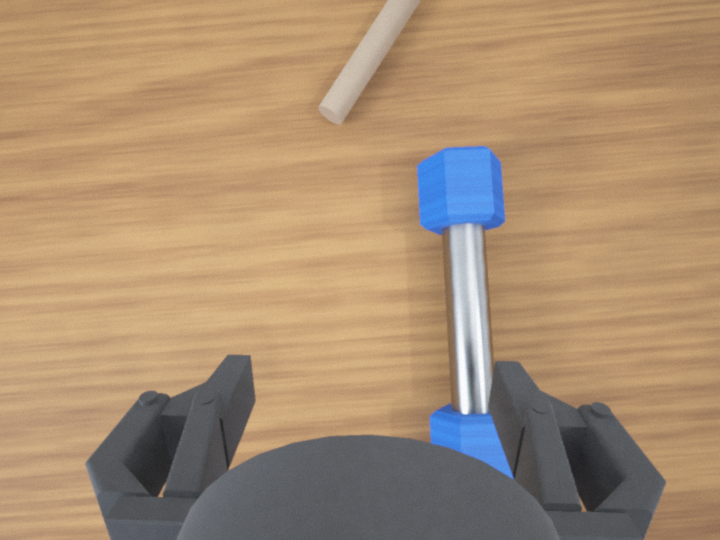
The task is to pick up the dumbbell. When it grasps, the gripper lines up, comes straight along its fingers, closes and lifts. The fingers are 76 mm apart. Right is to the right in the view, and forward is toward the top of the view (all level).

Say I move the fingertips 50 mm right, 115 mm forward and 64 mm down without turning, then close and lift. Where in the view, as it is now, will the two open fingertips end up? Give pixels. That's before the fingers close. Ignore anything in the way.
(395, 125) and (550, 127)

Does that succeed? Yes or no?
No

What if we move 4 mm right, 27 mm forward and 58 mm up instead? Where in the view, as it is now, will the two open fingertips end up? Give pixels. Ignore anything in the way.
(199, 278) and (590, 285)

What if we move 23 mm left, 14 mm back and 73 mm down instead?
(247, 388) and (403, 392)

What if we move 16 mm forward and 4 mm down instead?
(257, 327) and (486, 332)
